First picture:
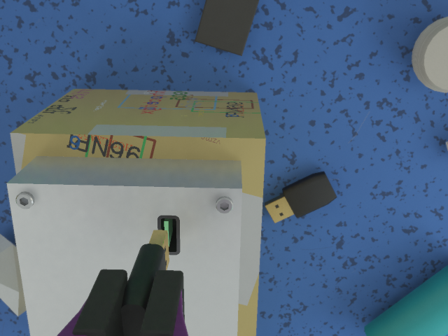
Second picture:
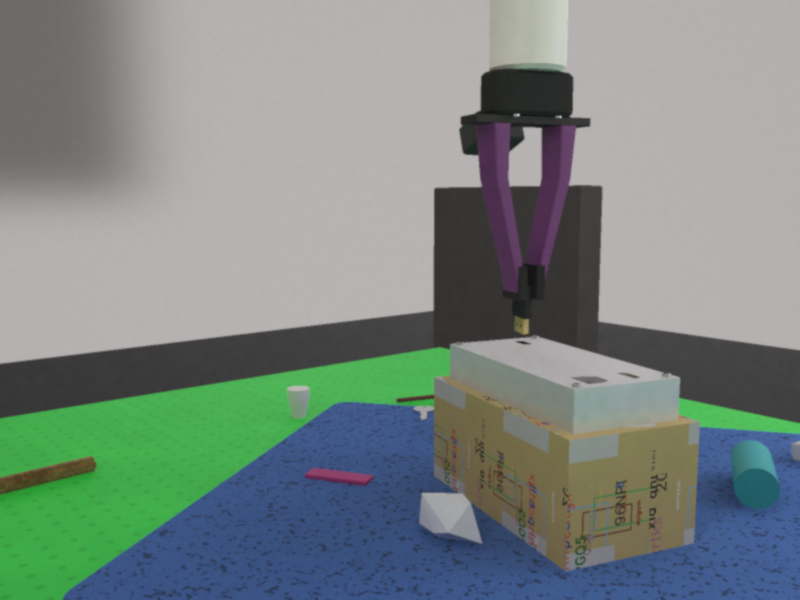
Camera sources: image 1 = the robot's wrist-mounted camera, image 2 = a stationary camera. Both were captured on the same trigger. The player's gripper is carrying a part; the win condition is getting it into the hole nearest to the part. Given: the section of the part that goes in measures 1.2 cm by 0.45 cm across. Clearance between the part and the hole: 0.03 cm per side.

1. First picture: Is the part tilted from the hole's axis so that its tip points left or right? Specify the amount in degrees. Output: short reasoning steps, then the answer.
Tip at [161, 245]
30 mm back along its center line: [140, 311]
If it were straight, that would be at [145, 304]
The difference has a component of 3.2 px left
At about 3.86 px/mm, that's 3.2 / 3.86 = 0.8 mm
Its back end leans asin(0.8 / 30) = 2° that way, so its tip points right
Answer: right, 2°
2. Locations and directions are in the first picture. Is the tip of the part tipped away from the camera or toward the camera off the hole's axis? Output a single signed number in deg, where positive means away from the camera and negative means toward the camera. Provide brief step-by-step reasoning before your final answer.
Tip at [161, 245]
30 mm back along its center line: [140, 311]
If it were straight, that would be at [145, 304]
The difference has a component of 8.8 px away from the camera
At about 3.16 px/mm, that's 8.8 / 3.16 = 2.8 mm
Its back end leans asin(2.8 / 30) = 5° that way, so its tip points toward the camera
Answer: -5
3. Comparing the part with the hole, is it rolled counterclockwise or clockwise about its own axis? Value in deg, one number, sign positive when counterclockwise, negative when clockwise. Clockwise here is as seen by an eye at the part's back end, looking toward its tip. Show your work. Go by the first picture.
Across its tip, its midline runs from [154, 245] to [168, 245]
Matched to the hole, that would run from [154, 245] to [168, 246]
So it's rolled about 1° counterclockwise
Answer: 1
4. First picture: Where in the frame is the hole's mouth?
[168, 235]
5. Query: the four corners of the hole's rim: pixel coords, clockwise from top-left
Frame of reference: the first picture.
[160, 218], [176, 218], [176, 252], [161, 251]
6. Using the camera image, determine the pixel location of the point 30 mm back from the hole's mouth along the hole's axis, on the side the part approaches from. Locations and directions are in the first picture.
[155, 288]
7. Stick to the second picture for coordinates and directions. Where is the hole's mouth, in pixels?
[523, 342]
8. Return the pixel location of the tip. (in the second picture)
[521, 332]
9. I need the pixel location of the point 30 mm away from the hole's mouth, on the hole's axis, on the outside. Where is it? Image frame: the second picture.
[523, 302]
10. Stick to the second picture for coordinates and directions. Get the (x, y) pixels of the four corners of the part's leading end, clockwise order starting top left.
[514, 330], [519, 330], [528, 333], [523, 334]
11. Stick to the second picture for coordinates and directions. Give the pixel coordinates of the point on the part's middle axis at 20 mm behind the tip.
[521, 305]
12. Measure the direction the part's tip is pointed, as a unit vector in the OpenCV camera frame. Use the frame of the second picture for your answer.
[0.02, 0.97, 0.23]
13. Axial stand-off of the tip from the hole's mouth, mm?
7.8 mm
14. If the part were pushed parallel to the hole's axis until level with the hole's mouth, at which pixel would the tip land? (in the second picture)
[521, 342]
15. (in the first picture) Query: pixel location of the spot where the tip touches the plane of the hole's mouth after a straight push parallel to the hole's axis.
[164, 233]
